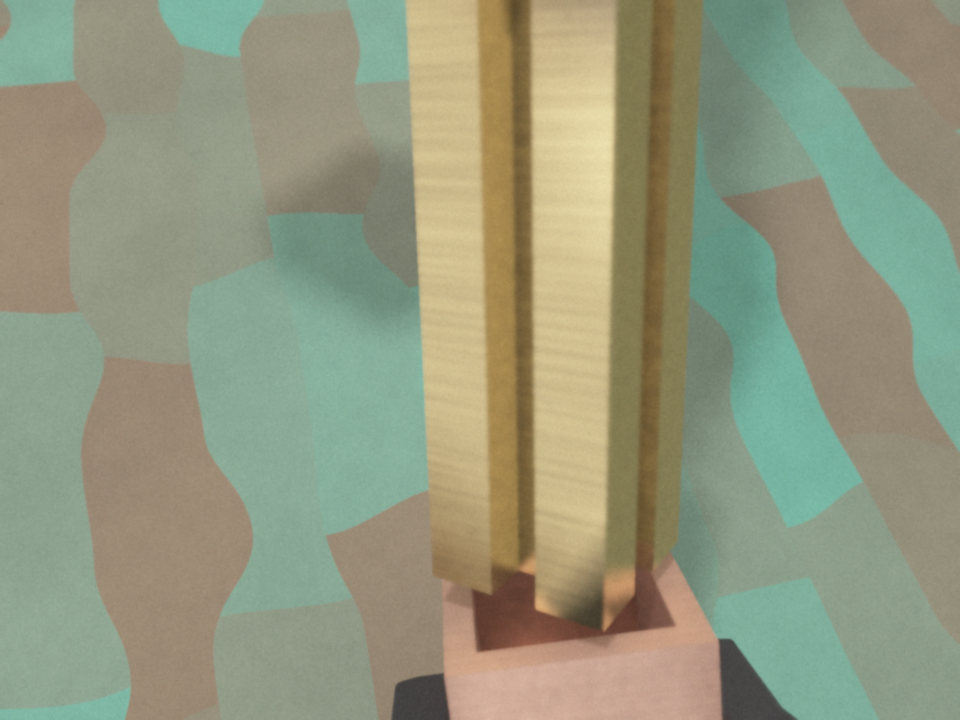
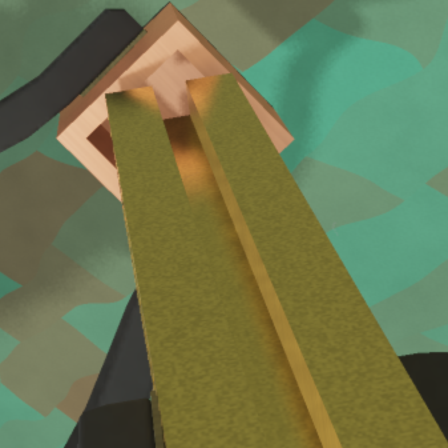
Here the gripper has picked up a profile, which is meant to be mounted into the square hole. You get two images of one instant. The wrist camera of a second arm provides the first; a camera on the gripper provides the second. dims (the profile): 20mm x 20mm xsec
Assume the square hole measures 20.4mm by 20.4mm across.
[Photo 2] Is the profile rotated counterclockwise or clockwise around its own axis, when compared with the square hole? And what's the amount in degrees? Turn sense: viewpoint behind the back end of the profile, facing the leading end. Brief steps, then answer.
Across its leading end, its midline runs from (114, 154) to (240, 133)
Matched to the square hole, that would run from (131, 187) to (223, 100)
So it's rolled about 36° clockwise
So: Clockwise, 36°
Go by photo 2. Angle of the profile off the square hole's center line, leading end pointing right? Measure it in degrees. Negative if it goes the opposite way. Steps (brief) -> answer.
Leading end at (177, 144)
50 mm back along its center line: (225, 286)
If it were straight, that would be at (206, 255)
The difference has a component of 19.5 px right
At about 8.7 px/mm, that's 19.5 / 8.7 = 2.2 mm
Its back end leans asin(2.2 / 50) = 3° that way, so its leading end points left
So: -3
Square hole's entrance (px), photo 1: (562, 586)
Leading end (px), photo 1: (558, 558)
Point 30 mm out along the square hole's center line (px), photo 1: (536, 328)
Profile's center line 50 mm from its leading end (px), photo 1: (559, 84)
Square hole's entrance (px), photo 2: (176, 138)
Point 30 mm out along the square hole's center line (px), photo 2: (190, 194)
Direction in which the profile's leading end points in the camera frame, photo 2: [-0.09, -0.20, 0.97]
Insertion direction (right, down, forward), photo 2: [-0.05, -0.13, 0.99]
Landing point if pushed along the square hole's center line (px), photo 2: (175, 138)
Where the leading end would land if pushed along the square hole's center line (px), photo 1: (561, 586)
